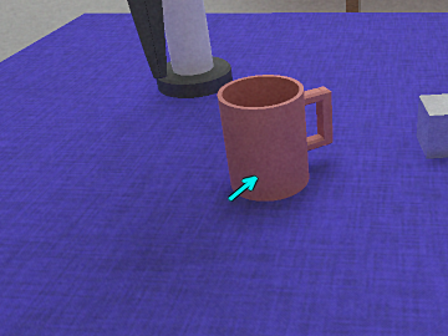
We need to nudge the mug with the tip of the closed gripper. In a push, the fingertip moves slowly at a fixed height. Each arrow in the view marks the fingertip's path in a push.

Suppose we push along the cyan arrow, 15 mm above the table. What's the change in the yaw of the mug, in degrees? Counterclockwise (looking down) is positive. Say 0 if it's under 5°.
0
